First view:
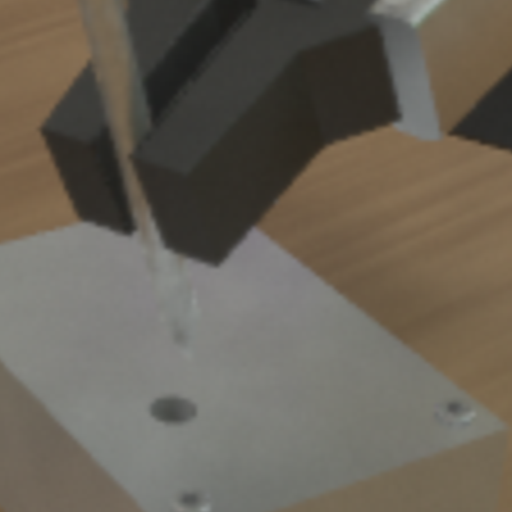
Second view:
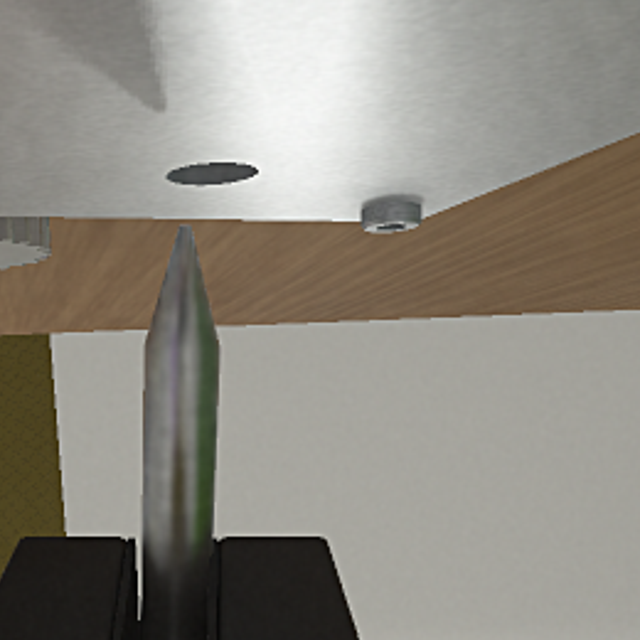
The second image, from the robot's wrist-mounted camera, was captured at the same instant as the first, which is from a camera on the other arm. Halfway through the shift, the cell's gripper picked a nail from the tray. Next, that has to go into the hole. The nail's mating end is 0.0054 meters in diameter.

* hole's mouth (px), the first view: (173, 410)
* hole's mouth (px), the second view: (212, 174)
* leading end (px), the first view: (190, 358)
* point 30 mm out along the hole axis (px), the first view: (183, 227)
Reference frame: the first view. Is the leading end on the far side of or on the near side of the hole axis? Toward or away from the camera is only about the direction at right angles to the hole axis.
far side
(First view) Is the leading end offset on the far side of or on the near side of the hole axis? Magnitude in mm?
far side, 6.5 mm
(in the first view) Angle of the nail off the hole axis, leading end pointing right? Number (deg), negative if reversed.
13
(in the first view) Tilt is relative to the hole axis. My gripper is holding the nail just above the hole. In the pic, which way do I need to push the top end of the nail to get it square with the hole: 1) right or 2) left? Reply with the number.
1
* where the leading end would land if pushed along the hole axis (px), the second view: (180, 153)
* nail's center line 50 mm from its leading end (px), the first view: (117, 75)
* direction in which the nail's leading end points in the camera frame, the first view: [0.20, 0.77, 0.60]
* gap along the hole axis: 4.7 mm
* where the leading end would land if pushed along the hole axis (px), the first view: (188, 385)
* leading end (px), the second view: (185, 225)
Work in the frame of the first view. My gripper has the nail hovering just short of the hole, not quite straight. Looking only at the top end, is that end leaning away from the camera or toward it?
Toward the camera.
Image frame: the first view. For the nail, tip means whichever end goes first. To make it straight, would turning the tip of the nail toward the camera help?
Yes
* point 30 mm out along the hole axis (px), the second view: (236, 583)
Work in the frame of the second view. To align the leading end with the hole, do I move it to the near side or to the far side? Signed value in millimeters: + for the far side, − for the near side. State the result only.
6.4
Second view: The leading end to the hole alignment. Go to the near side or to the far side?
far side
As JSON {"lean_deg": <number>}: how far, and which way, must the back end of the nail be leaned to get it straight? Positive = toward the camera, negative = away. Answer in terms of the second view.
{"lean_deg": 15}
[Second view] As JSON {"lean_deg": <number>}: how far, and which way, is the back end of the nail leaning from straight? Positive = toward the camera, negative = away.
{"lean_deg": -15}
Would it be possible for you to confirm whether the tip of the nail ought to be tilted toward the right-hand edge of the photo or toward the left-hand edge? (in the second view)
It ought to be tilted toward the left-hand edge.
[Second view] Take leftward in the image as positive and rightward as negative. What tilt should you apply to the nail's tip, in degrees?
5°
